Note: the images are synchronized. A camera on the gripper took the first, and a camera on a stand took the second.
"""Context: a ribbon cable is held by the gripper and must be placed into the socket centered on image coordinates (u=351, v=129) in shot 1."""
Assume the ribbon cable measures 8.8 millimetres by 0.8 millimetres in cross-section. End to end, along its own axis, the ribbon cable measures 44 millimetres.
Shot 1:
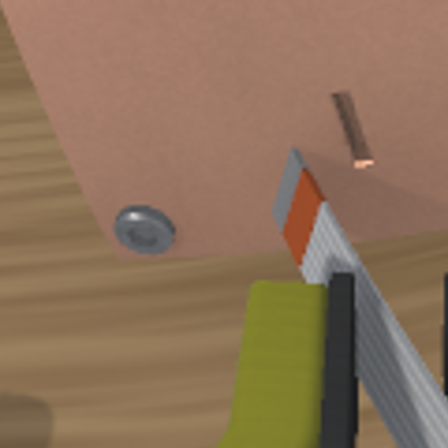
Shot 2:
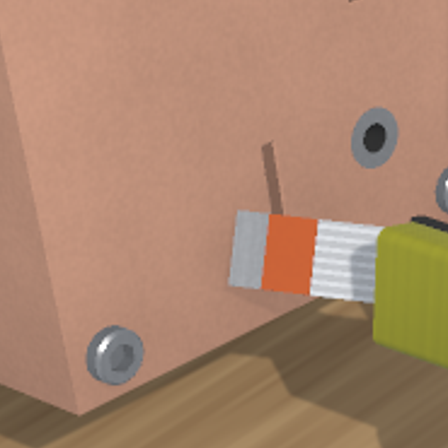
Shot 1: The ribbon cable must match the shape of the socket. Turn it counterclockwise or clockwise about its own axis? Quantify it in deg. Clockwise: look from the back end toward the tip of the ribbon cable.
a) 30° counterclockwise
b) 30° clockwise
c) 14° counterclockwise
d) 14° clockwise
a
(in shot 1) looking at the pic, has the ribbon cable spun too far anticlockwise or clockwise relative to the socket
clockwise
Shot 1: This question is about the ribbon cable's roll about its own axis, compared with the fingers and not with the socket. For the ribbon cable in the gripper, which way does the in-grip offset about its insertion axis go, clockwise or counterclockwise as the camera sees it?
clockwise
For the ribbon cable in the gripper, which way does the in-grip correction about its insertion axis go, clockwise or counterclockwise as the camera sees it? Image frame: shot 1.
counterclockwise
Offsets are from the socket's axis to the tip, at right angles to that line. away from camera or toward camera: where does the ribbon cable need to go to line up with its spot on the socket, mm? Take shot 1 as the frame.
toward camera, 7.2 mm
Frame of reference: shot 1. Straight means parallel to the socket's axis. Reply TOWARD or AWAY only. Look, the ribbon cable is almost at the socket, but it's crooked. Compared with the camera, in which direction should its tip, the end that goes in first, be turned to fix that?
TOWARD
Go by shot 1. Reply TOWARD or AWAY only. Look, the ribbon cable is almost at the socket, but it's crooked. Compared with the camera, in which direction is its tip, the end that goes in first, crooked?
AWAY
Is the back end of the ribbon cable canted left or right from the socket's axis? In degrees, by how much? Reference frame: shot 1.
right, 20°
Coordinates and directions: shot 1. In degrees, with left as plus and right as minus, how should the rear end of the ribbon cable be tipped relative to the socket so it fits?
+20°
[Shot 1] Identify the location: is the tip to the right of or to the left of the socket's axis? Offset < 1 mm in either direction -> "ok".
left
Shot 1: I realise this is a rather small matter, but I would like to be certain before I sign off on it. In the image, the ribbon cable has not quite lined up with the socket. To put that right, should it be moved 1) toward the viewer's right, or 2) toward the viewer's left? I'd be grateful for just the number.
1
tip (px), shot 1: (284, 180)
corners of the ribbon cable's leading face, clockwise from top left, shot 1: (290, 147), (297, 148), (278, 212), (271, 212)
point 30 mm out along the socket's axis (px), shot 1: (341, 341)
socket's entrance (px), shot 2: (274, 182)
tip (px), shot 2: (234, 247)
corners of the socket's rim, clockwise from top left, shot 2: (263, 147), (274, 142), (285, 217), (275, 222)
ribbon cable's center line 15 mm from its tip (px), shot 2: (355, 262)
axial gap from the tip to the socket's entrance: 1.5 mm
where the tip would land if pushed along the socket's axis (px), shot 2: (225, 244)
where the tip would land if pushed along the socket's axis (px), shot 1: (285, 172)
